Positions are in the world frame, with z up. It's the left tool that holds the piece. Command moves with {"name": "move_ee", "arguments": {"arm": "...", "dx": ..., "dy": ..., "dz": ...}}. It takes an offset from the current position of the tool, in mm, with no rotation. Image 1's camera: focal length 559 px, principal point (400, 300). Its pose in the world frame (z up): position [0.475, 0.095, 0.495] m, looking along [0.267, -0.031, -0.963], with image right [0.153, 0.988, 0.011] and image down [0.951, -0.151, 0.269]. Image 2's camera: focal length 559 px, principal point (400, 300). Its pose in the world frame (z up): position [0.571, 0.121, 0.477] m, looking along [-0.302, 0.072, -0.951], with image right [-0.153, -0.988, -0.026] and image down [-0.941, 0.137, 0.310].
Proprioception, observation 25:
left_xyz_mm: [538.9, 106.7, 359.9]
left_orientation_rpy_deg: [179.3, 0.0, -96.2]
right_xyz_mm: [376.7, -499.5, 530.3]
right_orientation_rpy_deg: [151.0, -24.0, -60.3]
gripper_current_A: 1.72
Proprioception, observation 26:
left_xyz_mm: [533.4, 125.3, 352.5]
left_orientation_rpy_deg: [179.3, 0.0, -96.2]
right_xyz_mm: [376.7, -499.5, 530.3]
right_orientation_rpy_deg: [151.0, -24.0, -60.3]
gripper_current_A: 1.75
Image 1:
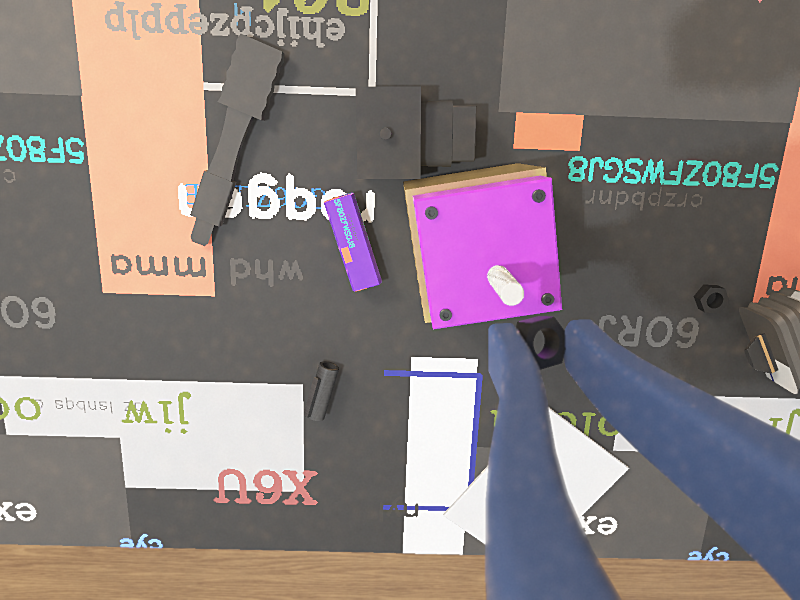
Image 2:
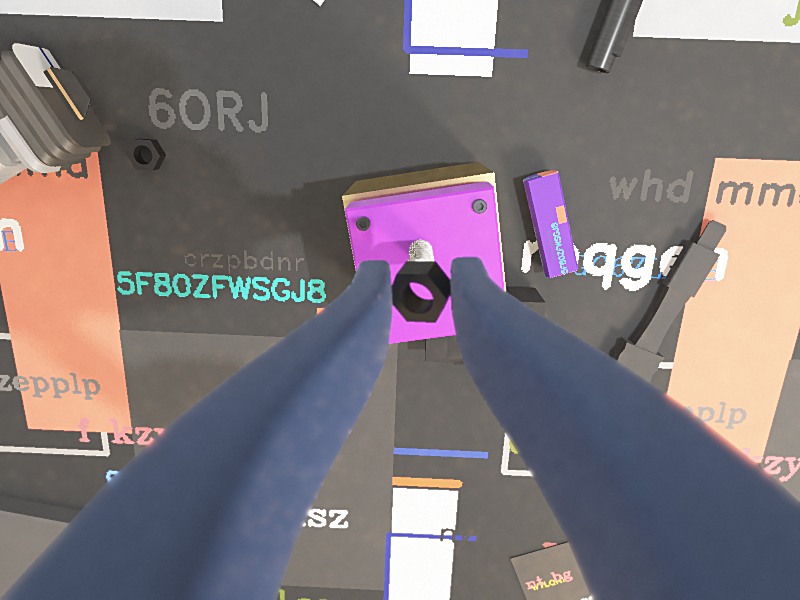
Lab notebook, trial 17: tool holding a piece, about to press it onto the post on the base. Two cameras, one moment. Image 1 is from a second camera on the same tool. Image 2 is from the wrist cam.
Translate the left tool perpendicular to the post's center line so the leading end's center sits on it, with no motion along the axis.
{"name": "move_ee", "arguments": {"arm": "left", "dx": -5.1, "dy": 1.4, "dz": 0.0}}
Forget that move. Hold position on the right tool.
{"name": "move_ee", "arguments": {"arm": "right", "dx": 0.0, "dy": 0.0, "dz": 0.0}}
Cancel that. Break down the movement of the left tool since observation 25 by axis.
[-5.5, 18.6, -7.4]
